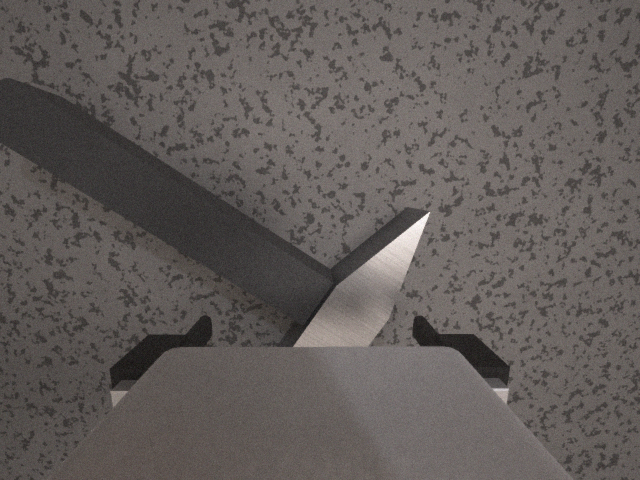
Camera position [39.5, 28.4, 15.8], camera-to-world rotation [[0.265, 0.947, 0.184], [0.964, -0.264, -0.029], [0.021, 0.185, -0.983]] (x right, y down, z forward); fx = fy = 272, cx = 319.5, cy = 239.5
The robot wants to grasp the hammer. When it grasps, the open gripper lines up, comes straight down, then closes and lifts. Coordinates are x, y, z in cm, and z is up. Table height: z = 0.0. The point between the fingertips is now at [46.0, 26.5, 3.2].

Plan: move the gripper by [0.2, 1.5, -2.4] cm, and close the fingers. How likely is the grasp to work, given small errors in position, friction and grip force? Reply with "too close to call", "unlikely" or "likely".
too close to call
